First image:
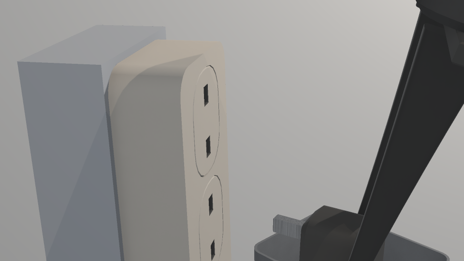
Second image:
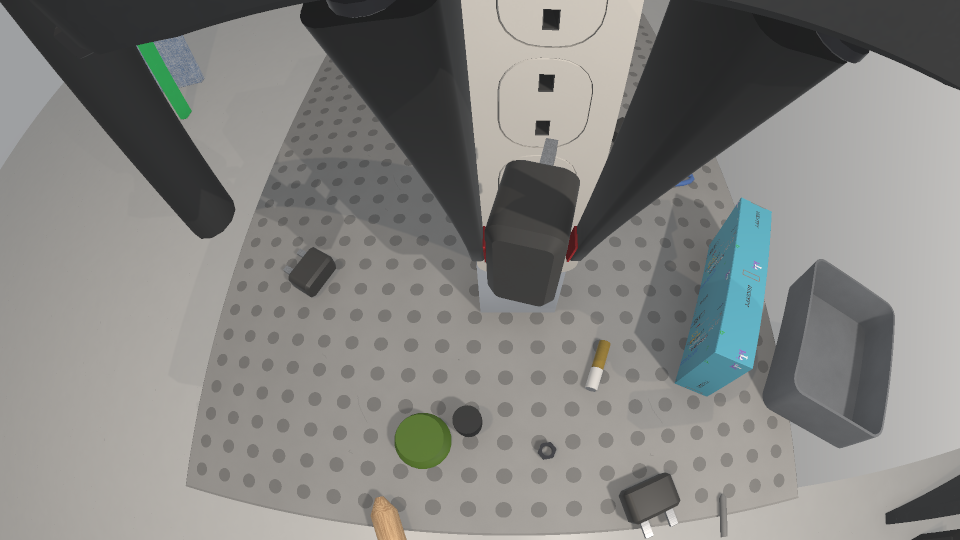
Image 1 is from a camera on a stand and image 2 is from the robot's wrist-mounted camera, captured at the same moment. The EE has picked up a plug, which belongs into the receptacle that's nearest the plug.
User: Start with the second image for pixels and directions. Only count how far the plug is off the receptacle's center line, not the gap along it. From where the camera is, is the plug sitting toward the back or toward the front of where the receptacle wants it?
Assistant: back
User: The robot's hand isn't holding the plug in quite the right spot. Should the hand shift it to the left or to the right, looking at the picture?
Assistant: It should shift it to the right.
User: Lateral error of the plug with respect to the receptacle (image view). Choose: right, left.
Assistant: Left
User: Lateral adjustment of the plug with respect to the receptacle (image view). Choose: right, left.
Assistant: Right
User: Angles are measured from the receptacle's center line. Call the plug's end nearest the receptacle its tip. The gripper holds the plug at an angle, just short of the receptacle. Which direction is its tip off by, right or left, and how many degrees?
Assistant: Right, 15 degrees
